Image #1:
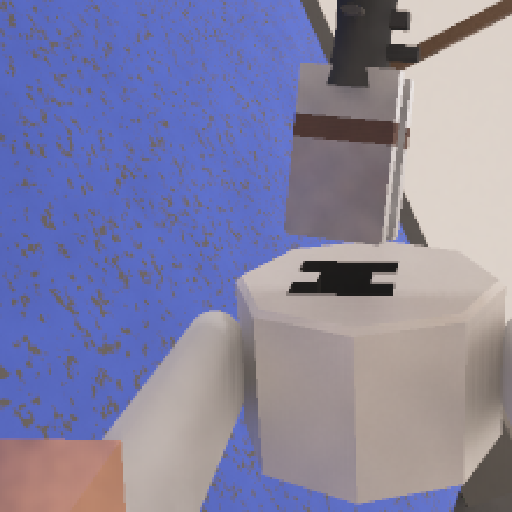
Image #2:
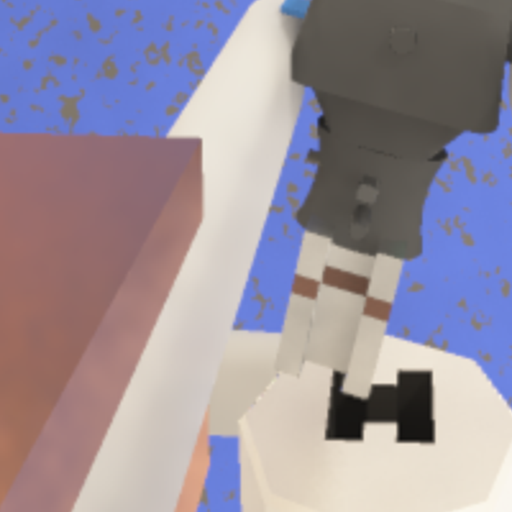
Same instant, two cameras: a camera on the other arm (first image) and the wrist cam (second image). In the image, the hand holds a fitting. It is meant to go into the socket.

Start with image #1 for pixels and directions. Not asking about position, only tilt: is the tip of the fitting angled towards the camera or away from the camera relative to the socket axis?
Towards
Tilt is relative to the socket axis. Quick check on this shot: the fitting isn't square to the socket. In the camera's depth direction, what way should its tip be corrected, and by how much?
Away from the camera, 12°
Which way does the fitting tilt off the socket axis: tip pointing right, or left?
Left
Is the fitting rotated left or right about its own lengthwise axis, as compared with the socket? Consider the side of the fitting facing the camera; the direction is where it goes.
Left
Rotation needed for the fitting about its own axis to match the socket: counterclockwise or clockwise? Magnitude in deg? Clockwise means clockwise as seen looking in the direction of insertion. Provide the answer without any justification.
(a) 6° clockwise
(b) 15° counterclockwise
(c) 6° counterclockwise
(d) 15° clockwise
c
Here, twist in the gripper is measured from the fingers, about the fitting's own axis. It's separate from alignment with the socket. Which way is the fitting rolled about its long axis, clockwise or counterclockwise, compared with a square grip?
Clockwise
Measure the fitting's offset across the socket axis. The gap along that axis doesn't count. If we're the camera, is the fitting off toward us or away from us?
toward us
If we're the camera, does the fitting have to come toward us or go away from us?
away from us
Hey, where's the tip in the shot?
(342, 237)
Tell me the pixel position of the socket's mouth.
(345, 277)
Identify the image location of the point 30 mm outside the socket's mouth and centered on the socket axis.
(340, 101)
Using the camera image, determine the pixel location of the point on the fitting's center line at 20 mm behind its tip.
(355, 110)
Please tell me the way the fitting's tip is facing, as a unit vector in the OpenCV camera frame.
[-0.10, 0.99, 0.08]
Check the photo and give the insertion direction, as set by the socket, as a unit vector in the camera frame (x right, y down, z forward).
[0.03, 0.96, 0.28]
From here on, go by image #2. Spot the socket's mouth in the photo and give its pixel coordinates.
(381, 403)
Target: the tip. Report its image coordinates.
(329, 351)
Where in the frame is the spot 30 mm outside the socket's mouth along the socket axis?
(380, 234)
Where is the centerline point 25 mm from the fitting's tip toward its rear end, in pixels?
(361, 221)
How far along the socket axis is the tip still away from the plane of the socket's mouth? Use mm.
9.7 mm
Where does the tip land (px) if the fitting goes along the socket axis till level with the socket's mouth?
(330, 405)
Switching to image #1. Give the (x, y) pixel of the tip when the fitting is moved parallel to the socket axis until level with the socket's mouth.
(344, 294)
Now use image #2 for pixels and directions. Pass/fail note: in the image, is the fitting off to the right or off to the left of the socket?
Off to the left
